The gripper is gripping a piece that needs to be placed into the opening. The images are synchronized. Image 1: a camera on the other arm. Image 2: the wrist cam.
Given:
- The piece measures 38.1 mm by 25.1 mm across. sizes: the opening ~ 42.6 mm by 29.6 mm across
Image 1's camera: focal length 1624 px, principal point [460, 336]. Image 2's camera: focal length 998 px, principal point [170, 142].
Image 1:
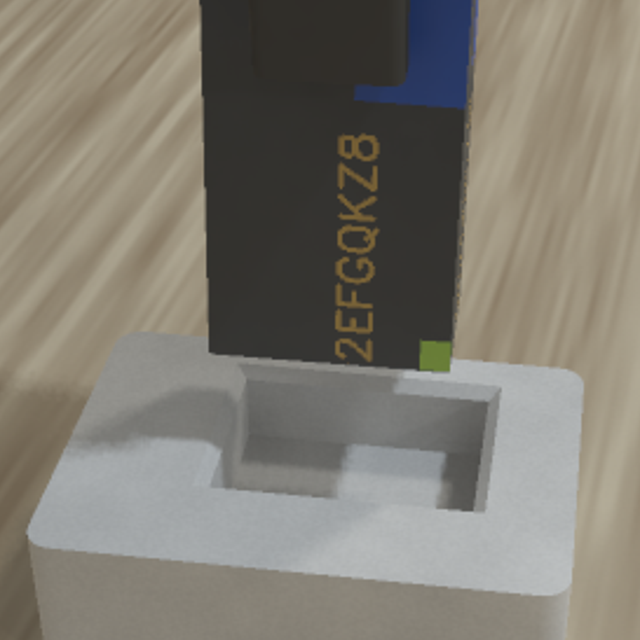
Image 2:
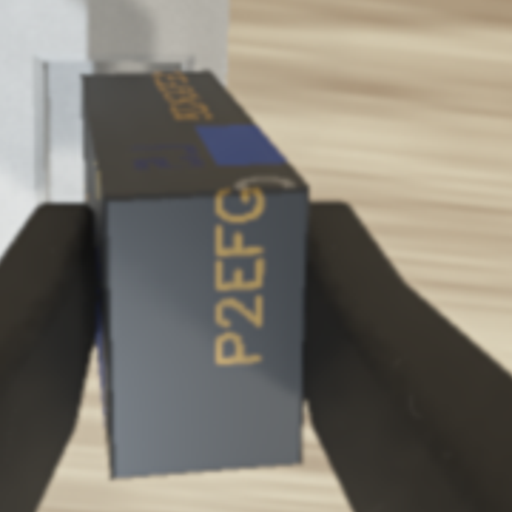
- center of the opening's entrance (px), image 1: [354, 433]
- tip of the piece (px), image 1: [339, 327]
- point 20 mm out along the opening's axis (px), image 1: [354, 335]
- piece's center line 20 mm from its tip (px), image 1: [341, 217]
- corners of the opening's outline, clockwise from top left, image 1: [246, 370], [489, 392], [473, 503], [208, 478]
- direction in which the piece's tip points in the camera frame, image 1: [-0.05, 0.87, 0.50]
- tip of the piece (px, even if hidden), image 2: [147, 166]
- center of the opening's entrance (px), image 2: [113, 161]
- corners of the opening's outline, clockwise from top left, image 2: [42, 62], [184, 64], [180, 256], [45, 255]
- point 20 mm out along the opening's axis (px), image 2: [110, 189]
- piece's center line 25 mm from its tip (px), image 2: [161, 206]
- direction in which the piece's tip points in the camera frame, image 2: [-0.12, -0.25, 0.96]
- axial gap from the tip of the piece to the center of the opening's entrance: 16.5 mm
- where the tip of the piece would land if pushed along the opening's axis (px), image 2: [146, 145]
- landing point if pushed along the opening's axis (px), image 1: [339, 406]
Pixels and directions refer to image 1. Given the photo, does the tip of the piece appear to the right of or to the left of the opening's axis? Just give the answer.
left
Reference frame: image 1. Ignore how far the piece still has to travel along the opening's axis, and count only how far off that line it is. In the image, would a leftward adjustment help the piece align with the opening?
No
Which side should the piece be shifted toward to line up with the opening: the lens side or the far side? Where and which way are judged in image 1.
the lens side
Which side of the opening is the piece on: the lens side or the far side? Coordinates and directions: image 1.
the far side
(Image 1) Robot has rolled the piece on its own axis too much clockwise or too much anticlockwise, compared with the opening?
anticlockwise
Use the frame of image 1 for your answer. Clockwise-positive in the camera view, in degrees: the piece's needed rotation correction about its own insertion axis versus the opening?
2°
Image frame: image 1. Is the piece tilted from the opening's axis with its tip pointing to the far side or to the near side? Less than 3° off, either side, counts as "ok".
near side
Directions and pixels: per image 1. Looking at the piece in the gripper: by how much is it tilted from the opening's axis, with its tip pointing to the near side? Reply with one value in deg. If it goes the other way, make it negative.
5
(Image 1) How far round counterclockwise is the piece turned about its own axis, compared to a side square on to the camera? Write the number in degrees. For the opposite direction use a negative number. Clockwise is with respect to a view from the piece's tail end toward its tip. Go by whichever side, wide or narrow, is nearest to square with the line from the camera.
-7
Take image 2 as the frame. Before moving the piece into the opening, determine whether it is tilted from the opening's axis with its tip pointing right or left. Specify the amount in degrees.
5° left
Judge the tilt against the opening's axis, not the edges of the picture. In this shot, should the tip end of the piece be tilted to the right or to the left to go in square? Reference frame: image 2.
It should be tilted to the right.
